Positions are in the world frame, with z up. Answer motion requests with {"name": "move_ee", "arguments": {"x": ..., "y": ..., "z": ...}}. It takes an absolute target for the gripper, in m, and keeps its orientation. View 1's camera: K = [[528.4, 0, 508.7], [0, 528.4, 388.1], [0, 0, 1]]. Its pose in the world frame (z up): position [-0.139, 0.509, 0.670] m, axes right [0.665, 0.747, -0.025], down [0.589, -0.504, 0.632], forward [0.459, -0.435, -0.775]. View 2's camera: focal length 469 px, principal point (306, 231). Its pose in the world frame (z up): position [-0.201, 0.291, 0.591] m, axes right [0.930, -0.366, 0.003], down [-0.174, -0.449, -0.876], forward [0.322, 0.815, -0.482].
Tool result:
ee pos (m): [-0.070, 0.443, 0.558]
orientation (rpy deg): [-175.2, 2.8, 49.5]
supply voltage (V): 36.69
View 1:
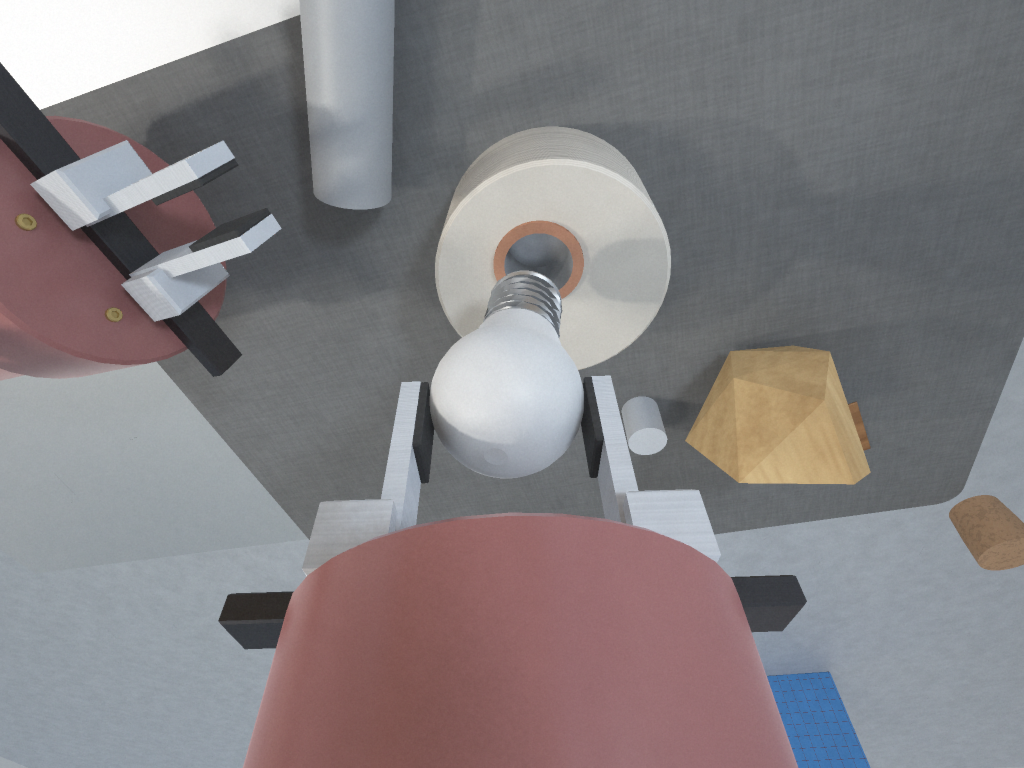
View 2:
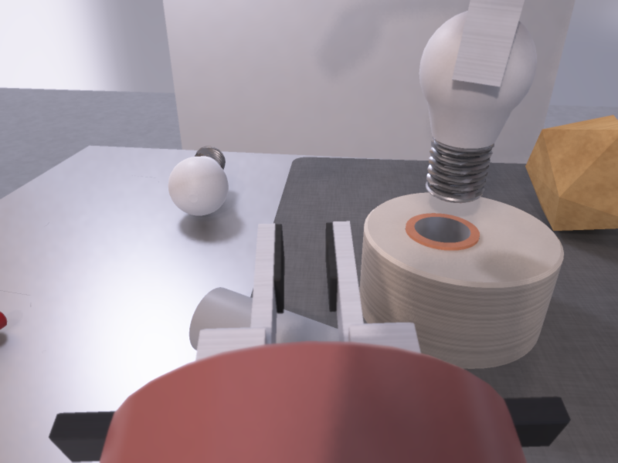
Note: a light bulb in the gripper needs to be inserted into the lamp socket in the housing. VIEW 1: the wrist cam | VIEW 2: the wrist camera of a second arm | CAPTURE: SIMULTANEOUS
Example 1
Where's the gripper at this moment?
[-0.070, 0.443, 0.558]

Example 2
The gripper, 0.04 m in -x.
{"name": "move_ee", "arguments": {"x": -0.110, "y": 0.443, "z": 0.558}}
